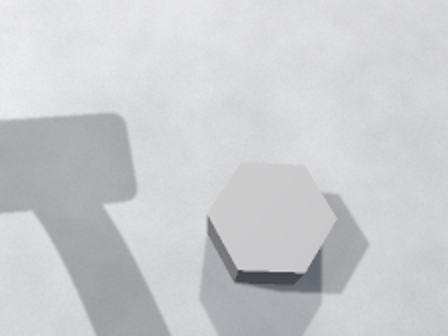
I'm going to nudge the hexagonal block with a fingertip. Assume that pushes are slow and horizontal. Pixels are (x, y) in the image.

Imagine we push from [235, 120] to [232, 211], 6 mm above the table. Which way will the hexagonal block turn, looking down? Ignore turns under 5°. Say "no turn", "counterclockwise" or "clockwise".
counterclockwise
